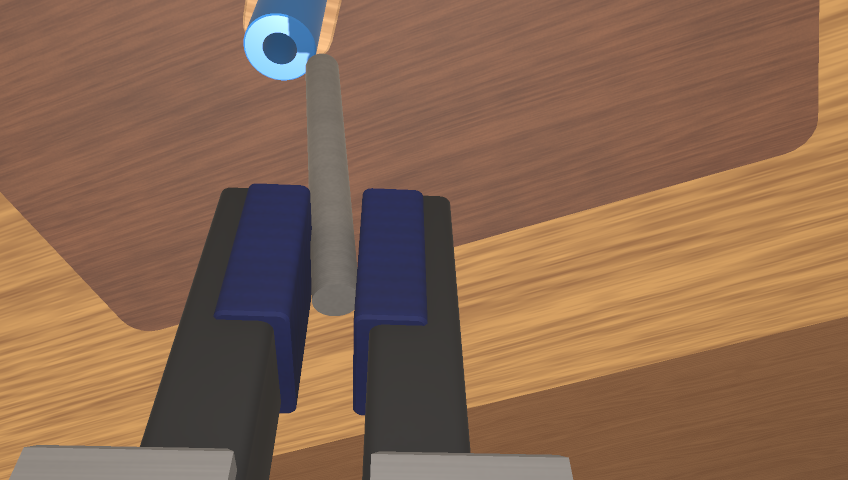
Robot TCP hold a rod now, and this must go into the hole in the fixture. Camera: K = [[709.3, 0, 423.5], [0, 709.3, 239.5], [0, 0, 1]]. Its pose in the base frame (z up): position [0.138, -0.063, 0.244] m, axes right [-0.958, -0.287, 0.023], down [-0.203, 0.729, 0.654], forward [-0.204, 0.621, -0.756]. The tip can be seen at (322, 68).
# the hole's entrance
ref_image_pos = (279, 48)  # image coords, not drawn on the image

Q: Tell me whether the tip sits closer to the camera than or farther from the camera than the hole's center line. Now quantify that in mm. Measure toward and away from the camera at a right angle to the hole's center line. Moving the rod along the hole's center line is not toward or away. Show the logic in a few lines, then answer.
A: Tip at (322, 68), hole at (279, 48)
Gap along the axis ≈ 1.8 mm
Pushed straight in, it lands at (322, 65)
Its miss has a component of 4.1 px farther from the camera
Scale that way ≈ 3.59 px/mm
Offset = 4.1 / 3.59 = 1.1 mm
So: Farther, 1.1 mm
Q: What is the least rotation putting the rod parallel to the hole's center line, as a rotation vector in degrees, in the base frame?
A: [1, 7, 0]
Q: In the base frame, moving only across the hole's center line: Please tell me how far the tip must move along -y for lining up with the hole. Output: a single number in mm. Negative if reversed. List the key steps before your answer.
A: Move right ≈ -11.2 mm, along [-1.00, 0.03, 0.00]
Move farther from the camera ≈ -1.1 mm, along [0.03, 1.00, 0.00]
y: -11.2 × 0.03 + -1.1 × 1.0 = -1.4 mm
So: 1.4
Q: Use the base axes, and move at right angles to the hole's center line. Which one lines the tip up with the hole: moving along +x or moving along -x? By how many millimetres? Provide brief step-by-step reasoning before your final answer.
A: Move right ≈ -11.2 mm, along [-1.00, 0.03, 0.00]
Move farther from the camera ≈ -1.1 mm, along [0.03, 1.00, 0.00]
x: -11.2 × -1.0 + -1.1 × 0.03 = 11.2 mm
So: +x, 11.2 mm
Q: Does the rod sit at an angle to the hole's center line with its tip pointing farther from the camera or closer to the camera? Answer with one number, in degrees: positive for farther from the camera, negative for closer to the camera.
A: -1
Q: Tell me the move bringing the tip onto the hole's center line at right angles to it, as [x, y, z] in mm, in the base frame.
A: [11.2, -1.4, 0.0]
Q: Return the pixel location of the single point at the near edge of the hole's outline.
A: (283, 33)
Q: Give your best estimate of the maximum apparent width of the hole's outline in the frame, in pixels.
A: 35 px
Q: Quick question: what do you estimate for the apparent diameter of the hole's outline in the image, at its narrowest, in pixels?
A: 30 px
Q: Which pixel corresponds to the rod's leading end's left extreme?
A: (305, 64)
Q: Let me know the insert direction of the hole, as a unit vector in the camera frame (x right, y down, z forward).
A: [-0.02, -0.65, 0.76]
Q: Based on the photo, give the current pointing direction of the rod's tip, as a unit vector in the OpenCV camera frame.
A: [-0.13, -0.69, 0.71]
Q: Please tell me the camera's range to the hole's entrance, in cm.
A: 18.7 cm
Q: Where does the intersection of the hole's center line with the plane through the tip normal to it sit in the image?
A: (278, 51)
